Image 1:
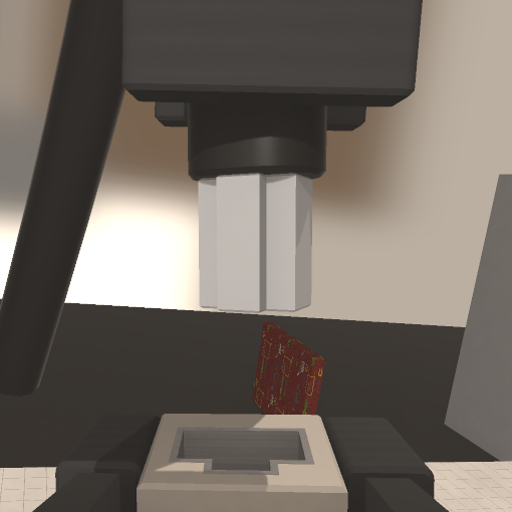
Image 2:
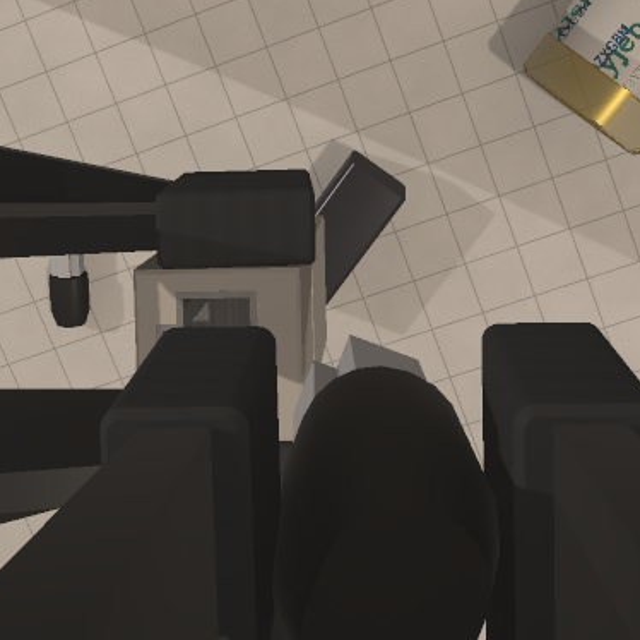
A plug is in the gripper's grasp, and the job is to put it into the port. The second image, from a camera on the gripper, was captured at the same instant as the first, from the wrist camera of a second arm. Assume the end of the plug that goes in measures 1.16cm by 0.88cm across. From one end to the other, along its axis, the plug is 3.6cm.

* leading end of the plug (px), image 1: [255, 307]
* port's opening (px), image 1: [240, 444]
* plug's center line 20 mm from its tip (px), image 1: [255, 134]
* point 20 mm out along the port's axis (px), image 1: [240, 238]
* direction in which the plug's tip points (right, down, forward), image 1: [0.01, 0.99, 0.10]
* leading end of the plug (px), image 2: [360, 406]
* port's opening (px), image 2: [217, 356]
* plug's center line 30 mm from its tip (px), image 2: [387, 560]
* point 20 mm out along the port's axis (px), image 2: [178, 420]
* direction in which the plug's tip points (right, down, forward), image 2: [-0.01, -0.04, 1.00]
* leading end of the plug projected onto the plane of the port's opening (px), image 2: [363, 372]
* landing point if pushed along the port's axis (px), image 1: [255, 394]
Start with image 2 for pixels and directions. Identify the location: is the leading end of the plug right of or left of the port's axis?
right
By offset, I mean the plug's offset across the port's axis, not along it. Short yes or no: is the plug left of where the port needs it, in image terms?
No
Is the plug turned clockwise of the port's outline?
Yes.
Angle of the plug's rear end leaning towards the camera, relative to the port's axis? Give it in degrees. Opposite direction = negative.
1
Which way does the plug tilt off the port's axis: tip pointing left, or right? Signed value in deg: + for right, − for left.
-4
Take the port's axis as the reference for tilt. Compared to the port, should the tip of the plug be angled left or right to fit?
Right.
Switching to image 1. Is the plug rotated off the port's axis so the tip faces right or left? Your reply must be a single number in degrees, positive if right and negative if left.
0
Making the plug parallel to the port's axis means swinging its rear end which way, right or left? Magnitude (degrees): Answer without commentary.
0 degrees
